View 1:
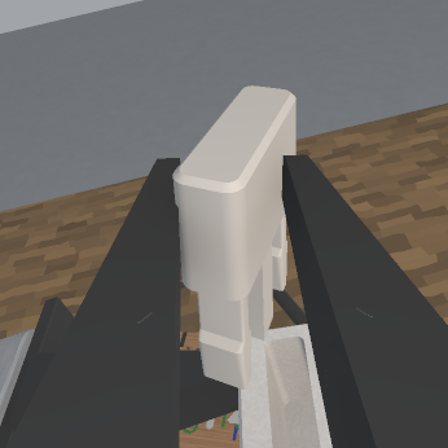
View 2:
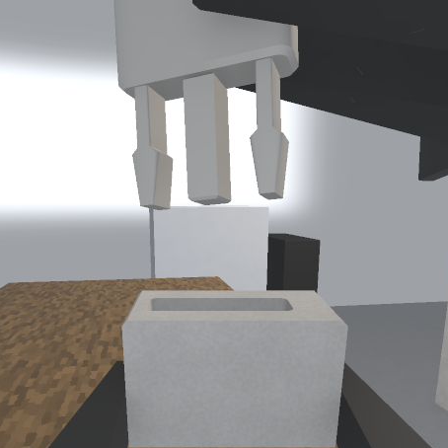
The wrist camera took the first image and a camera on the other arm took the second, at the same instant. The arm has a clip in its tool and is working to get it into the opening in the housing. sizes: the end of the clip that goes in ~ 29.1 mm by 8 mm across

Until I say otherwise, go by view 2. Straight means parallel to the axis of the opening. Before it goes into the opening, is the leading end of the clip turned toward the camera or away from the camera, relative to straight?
toward
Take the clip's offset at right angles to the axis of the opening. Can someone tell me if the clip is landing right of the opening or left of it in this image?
It's landing left of it.
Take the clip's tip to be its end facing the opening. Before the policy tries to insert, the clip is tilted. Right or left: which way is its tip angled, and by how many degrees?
Right, 3 degrees
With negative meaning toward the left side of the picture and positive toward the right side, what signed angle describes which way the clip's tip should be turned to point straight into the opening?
-3°
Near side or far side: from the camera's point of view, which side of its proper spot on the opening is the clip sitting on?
Near side
